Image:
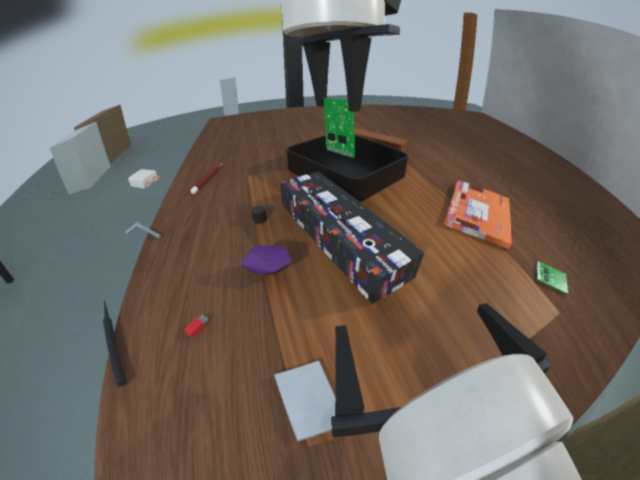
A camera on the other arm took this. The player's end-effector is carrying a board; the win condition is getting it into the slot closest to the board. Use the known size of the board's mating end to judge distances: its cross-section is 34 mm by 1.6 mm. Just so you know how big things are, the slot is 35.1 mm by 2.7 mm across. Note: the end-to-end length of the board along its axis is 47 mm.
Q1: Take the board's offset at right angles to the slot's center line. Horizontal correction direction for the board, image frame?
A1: right
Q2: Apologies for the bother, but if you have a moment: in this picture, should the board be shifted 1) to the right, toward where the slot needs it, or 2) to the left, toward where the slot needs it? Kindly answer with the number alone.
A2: 1
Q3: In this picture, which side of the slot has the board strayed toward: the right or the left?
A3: It has strayed toward the left.
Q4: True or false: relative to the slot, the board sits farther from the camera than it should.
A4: True
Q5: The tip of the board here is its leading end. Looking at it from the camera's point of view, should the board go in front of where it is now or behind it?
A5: front
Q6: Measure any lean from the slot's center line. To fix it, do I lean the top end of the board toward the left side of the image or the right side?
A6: Right side
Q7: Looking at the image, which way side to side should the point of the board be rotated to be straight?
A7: Left
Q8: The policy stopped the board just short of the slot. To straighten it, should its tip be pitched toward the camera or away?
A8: Its tip should be pitched away from the camera.
